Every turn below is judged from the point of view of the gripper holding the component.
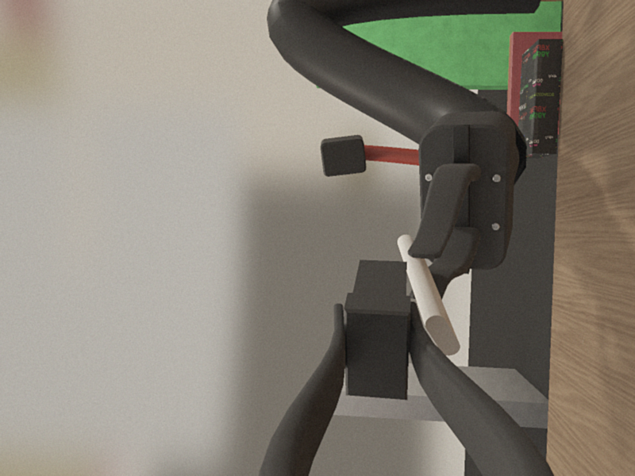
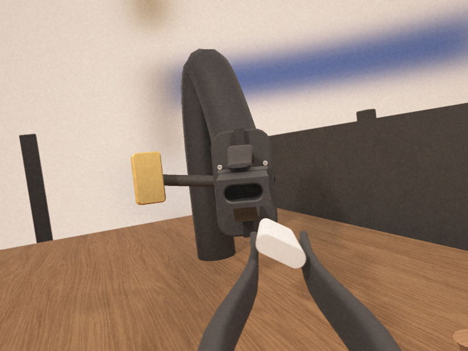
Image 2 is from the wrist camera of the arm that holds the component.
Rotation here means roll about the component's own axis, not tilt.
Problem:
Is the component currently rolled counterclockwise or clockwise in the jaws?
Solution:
Clockwise
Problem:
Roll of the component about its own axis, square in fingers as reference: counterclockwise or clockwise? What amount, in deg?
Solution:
Clockwise, 25.9 degrees
